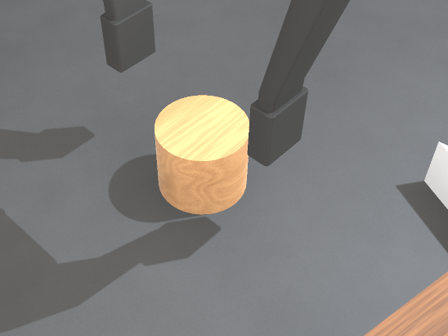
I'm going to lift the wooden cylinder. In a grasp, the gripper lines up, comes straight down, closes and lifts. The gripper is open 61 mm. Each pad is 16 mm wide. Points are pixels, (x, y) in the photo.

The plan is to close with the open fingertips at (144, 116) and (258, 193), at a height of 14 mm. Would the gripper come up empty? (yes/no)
no
